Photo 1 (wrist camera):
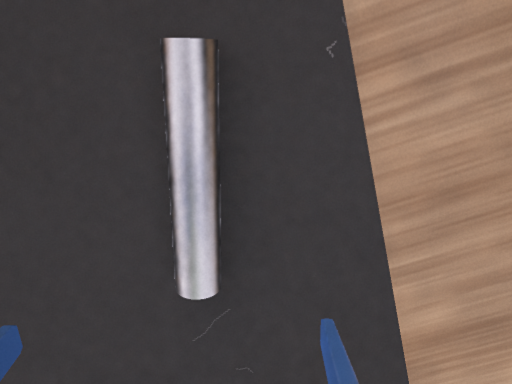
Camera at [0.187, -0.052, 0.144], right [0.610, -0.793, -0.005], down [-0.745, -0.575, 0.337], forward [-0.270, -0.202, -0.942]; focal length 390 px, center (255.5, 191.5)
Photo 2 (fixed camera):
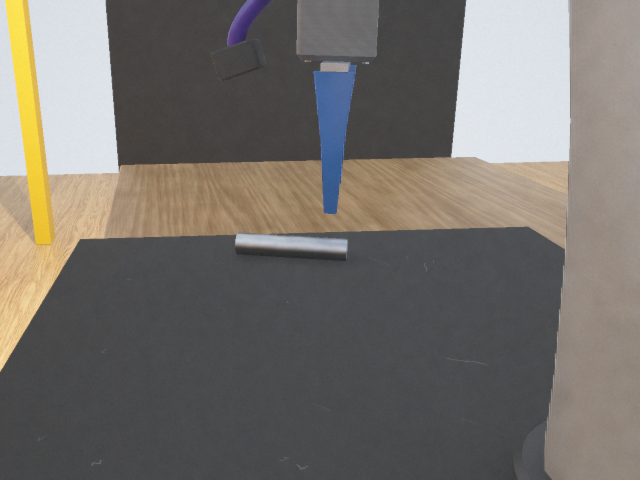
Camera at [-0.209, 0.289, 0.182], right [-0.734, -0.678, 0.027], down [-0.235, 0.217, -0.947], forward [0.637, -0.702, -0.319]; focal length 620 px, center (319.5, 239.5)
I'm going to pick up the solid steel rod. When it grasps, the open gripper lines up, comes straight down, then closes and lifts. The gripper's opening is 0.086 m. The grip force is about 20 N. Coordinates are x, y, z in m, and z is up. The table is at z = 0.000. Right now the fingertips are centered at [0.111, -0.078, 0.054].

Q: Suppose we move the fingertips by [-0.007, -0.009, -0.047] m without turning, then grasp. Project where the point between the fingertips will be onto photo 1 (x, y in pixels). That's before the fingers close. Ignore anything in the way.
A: [204, 278]

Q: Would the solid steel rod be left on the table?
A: No.

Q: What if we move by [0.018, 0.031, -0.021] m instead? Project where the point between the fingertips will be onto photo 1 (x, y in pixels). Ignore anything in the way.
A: [130, 198]
